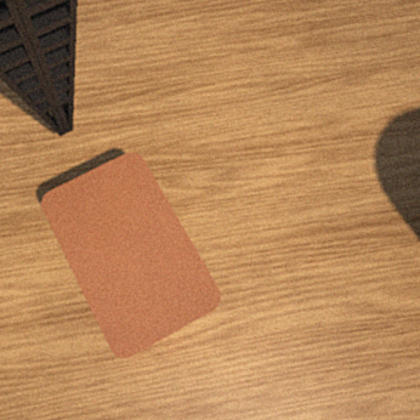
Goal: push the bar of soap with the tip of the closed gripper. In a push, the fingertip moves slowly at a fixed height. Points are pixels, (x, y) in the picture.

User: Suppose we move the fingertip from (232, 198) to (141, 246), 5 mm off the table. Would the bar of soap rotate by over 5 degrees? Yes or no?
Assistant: No
